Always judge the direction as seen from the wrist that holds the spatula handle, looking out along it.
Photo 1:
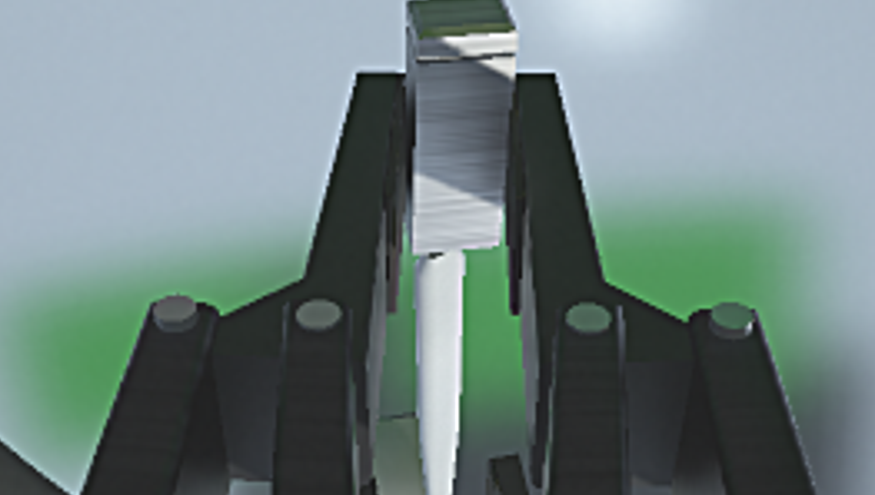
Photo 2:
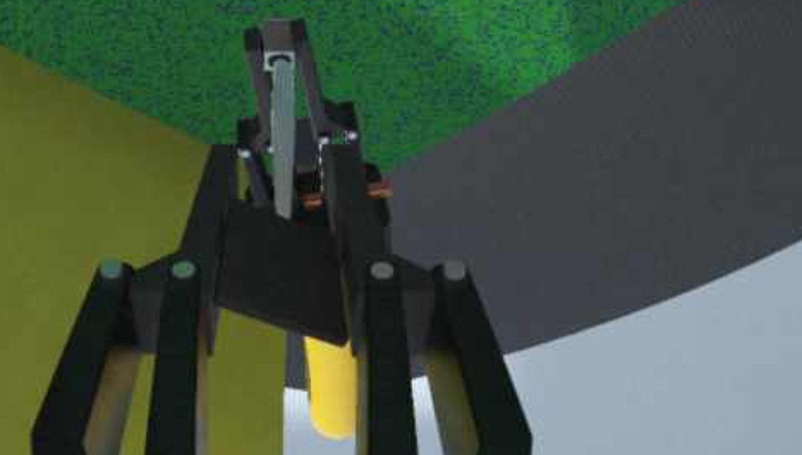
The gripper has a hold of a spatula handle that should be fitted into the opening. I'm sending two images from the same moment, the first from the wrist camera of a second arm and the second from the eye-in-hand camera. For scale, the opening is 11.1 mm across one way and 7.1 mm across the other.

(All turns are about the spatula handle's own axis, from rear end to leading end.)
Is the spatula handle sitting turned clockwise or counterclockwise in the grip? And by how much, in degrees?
25° clockwise
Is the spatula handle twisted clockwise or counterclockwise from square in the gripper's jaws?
clockwise
